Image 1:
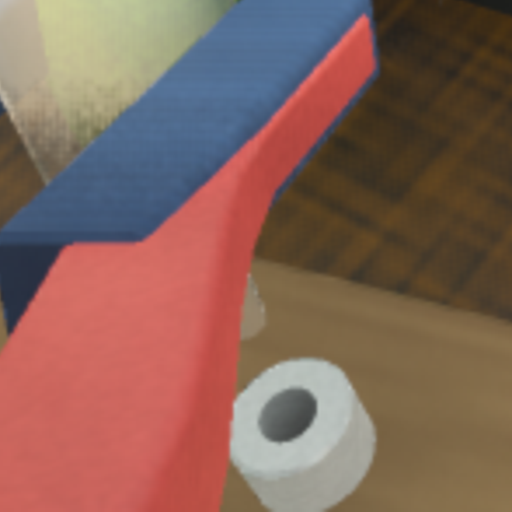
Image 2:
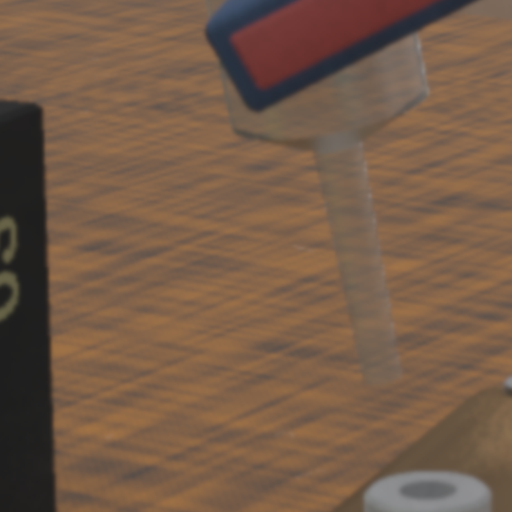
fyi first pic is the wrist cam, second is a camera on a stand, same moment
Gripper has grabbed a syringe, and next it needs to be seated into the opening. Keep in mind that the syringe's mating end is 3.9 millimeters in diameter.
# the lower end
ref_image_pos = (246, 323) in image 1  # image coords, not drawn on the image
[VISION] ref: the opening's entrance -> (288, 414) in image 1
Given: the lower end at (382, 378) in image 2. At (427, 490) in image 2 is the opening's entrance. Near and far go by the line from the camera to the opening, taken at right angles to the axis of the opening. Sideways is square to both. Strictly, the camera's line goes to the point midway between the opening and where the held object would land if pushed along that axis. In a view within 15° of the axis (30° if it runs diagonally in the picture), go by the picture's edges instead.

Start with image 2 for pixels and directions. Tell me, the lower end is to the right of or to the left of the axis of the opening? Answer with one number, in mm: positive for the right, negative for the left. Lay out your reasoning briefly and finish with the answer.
Lower end at (382, 378), opening at (427, 490)
Gap along the axis ≈ 10.0 mm
Pushed straight in, it lands at (383, 496)
Its miss has a component of 44.0 px to the left
Scale that way ≈ 12.31 px/mm
Offset = 44.0 / 12.31 = 3.6 mm
So: -3.6
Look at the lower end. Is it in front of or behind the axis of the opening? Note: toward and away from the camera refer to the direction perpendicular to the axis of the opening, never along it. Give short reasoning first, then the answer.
Image 2: lower end at (382, 378), opening at (427, 490)
Image 1: lower end at (246, 323), opening at (288, 414)
Let g be the gap along the axis, d the offset away from image 2's camera, and s the offset to the right in image 2
s ≈ -3.6 mm
In image 2 it looks 9.1 mm out along the axis: 0.95 g + 0.33 d = 9.1
In image 1 it looks 1.0 mm across the axis (right is positive): 0.82 d - 0.58 s = 1.0
Solving: g = 10.0 mm, d = -1.3 mm
So: in front
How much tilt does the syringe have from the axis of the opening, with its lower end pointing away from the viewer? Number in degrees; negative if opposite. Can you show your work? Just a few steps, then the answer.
If it were straight, the syringe would be seen about 73° from end-on
It's seen about 72° from end-on
Its upper end leans 73 - 72 = 1° toward the viewer, so its lower end points away from the viewer
So: 1
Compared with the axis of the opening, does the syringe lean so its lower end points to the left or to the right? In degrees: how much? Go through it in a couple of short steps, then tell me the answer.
Lower end at (382, 378)
20 mm back along its center line: (336, 143)
If it were straight, that would be at (379, 137)
The difference has a component of 43.3 px to the left
At about 12.66 px/mm, that's 43.3 / 12.66 = 3.4 mm
Its upper end leans asin(3.4 / 20) = 10° that way, so its lower end points to the right
So: right, 10°
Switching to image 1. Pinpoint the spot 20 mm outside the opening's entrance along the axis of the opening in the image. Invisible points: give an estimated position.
(219, 306)
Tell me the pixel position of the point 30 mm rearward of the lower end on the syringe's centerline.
(133, 74)
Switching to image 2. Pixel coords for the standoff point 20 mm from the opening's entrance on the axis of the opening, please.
(425, 254)
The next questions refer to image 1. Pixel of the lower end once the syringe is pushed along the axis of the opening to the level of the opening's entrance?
(279, 375)
